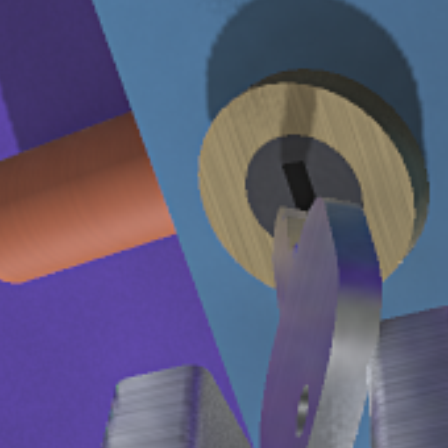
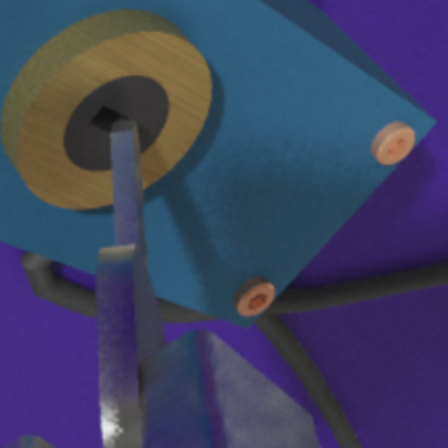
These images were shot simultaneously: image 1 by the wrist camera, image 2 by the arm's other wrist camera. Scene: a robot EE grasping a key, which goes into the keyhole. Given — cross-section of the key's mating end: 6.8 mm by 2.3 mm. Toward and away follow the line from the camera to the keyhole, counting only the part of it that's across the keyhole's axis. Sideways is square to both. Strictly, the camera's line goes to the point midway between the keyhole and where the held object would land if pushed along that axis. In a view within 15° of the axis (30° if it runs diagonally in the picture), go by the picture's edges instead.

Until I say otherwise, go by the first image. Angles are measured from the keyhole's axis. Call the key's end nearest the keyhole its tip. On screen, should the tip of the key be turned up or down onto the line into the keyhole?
down
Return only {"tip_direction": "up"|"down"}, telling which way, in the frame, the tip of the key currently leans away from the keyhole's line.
{"tip_direction": "up"}
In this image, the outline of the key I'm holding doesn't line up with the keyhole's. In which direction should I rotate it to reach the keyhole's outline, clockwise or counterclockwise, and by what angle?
Counterclockwise, 32°.
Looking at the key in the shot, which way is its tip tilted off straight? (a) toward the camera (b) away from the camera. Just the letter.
b
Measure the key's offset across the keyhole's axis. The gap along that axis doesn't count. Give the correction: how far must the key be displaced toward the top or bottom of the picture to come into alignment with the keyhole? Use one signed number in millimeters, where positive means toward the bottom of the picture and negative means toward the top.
-0.6 mm
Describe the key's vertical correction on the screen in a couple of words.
Move it up
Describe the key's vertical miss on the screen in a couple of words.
Too far down
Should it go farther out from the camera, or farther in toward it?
Farther in toward the camera, 1.6 mm.
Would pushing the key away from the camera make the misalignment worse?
Yes
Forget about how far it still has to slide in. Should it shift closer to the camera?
Yes
